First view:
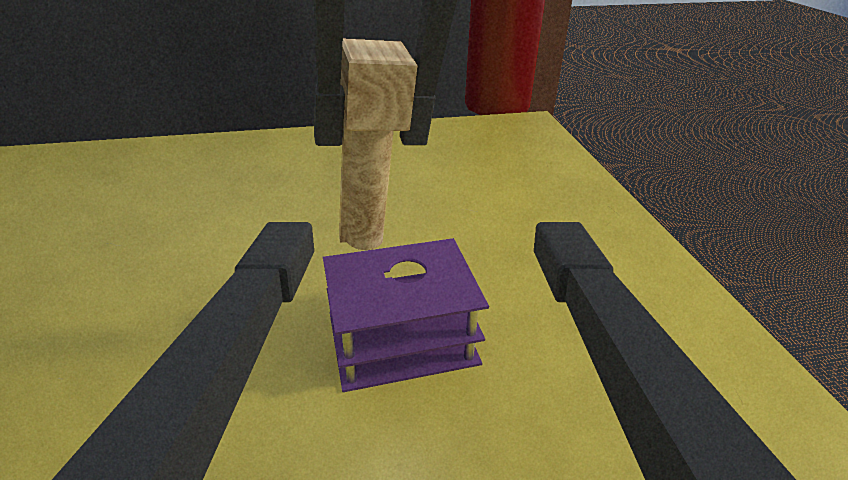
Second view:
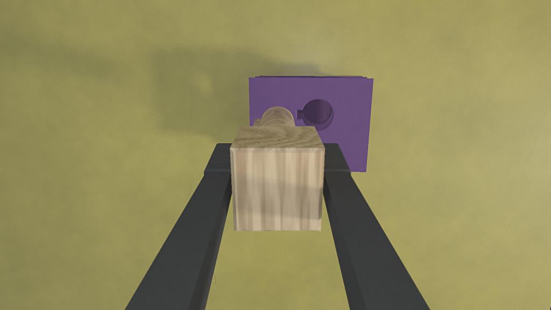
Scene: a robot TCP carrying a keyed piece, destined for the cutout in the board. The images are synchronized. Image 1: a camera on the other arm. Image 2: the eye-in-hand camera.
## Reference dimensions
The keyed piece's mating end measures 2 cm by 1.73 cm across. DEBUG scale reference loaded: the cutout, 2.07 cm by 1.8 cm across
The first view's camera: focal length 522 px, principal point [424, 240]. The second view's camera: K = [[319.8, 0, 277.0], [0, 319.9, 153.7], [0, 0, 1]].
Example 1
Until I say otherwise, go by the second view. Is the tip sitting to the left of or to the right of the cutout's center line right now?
Left

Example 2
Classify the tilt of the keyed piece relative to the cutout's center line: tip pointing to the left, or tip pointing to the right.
Left

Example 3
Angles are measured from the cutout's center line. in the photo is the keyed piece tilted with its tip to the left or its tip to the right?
left

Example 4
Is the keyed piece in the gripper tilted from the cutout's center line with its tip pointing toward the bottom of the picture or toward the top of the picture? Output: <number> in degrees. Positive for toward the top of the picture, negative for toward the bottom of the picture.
+3

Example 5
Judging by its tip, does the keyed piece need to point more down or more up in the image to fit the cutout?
down
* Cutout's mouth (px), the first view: [407, 270]
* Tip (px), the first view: [364, 239]
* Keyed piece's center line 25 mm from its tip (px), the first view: [367, 193]
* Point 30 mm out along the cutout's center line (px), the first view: [407, 220]
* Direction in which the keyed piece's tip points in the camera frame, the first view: [-0.13, 0.79, 0.60]
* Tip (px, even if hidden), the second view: [277, 122]
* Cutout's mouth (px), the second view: [317, 114]
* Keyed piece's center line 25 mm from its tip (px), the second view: [277, 134]
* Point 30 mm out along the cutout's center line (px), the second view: [317, 123]
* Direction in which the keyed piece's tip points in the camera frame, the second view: [0.00, -0.31, 0.95]
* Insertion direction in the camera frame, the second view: [0.10, -0.26, 0.96]
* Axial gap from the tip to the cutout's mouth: 23.3 mm
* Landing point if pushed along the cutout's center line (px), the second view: [281, 115]
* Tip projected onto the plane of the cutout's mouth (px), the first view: [366, 277]

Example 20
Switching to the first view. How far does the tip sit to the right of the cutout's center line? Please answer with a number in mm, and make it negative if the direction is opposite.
-20.3

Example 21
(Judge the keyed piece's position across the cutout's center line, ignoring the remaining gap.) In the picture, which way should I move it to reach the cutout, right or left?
right
